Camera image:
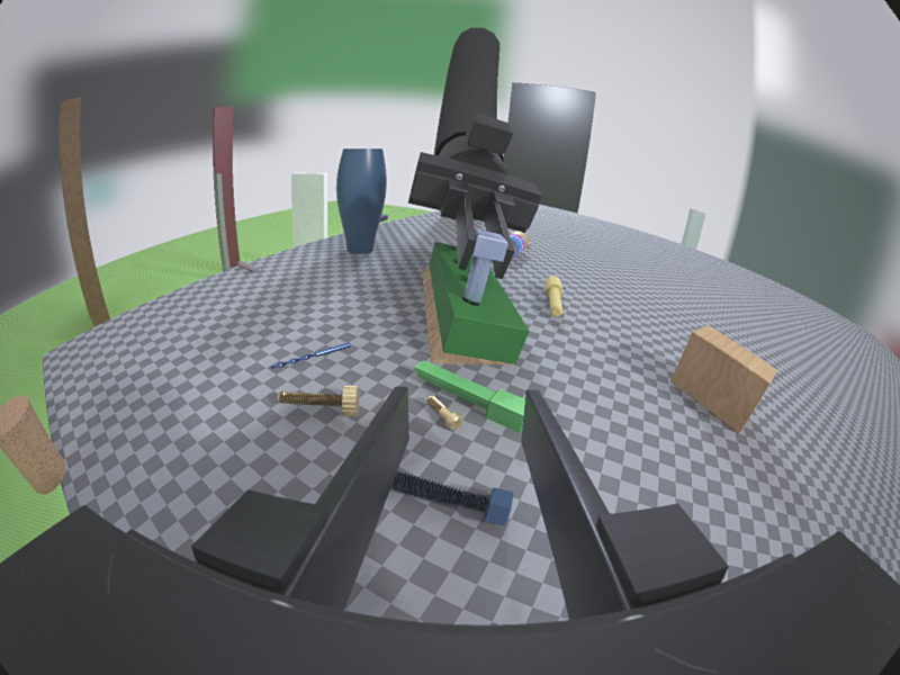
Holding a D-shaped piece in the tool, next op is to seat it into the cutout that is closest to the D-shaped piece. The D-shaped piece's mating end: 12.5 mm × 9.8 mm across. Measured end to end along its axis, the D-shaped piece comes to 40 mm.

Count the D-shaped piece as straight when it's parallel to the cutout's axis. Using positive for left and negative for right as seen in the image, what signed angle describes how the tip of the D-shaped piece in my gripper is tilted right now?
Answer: -2°
